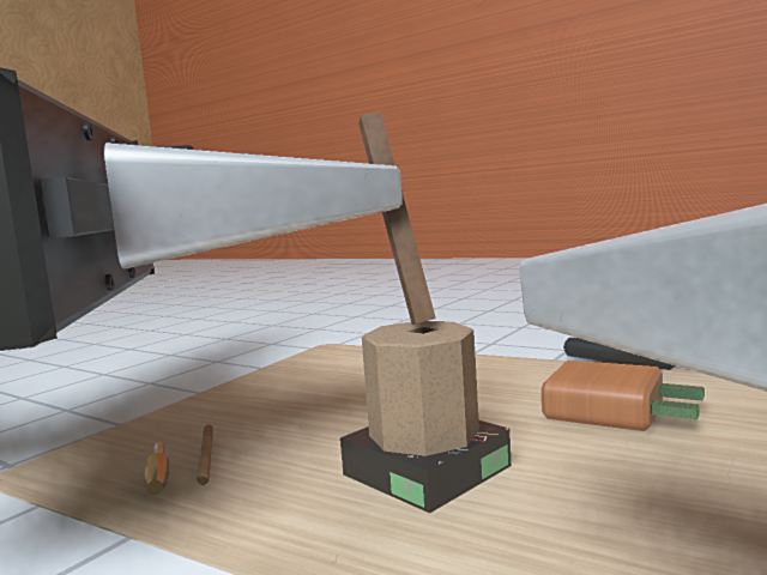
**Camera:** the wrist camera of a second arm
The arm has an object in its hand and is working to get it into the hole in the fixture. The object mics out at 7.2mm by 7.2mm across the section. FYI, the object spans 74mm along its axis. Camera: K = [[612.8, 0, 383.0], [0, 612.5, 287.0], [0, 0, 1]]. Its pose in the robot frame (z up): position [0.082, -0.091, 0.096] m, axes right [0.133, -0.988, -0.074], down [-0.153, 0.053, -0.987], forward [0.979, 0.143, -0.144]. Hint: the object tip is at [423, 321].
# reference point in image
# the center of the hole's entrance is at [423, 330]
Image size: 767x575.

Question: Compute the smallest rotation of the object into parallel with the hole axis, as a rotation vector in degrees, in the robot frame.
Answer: [12, -11, 0]
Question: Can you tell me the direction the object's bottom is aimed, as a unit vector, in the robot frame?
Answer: [-0.18, -0.21, -0.96]
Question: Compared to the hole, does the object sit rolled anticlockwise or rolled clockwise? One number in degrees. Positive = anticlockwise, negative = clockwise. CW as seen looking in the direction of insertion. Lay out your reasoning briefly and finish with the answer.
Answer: Across its bottom, its midline runs from [413, 324] to [433, 319]
Matched to the hole, that would run from [416, 323] to [430, 320]
So it's rolled about 31° clockwise
=> -31
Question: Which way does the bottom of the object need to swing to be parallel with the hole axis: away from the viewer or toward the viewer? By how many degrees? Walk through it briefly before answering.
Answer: If it were straight, the object would be seen about 78° from end-on
It's seen about 90° from end-on
Its upper end leans 90 - 78 = 12° away from the viewer, so its bottom points toward the viewer
=> 12° away
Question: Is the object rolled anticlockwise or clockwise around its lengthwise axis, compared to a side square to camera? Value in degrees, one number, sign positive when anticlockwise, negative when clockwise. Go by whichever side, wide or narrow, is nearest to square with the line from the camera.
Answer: 14
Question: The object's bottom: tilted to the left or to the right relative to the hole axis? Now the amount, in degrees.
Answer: 11° right
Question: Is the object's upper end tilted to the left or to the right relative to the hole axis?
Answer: left
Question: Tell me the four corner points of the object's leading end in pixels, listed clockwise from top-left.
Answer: [411, 325], [431, 320], [436, 318], [416, 324]
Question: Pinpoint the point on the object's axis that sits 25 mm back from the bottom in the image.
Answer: [405, 252]
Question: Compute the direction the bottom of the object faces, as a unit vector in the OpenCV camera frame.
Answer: [0.25, 0.96, -0.07]
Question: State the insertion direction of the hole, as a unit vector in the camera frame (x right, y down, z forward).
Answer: [0.07, 0.99, 0.14]
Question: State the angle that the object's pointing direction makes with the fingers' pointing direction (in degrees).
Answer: 82
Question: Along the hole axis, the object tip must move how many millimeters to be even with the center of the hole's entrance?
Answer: 2.8 mm
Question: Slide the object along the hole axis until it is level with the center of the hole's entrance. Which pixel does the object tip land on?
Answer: [424, 330]
